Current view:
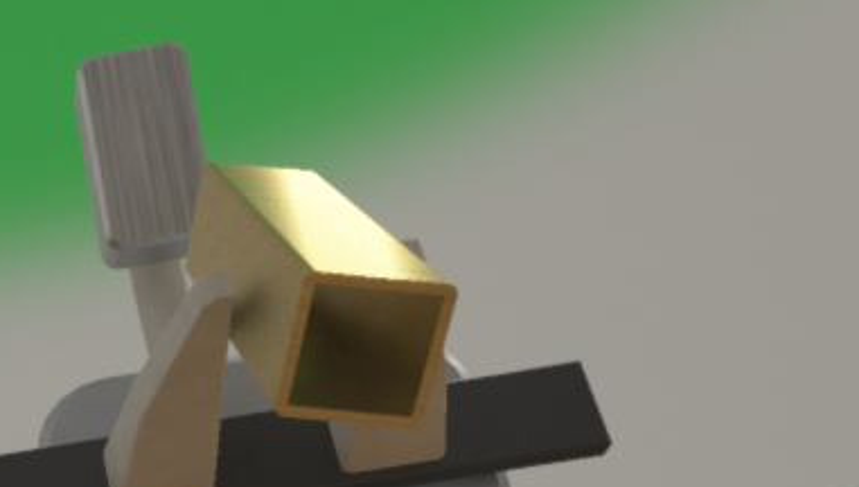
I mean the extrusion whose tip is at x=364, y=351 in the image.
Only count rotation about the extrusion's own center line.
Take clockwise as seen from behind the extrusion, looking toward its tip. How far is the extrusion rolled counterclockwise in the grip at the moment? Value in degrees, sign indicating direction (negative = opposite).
16.1

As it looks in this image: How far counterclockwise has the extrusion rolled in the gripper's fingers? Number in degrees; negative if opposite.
-16.1

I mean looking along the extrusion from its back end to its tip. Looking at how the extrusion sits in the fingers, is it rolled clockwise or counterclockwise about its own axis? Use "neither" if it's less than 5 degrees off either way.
counterclockwise

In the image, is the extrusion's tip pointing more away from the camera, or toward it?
toward

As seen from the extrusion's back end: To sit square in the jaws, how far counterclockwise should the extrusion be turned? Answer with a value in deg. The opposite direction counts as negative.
-16.1
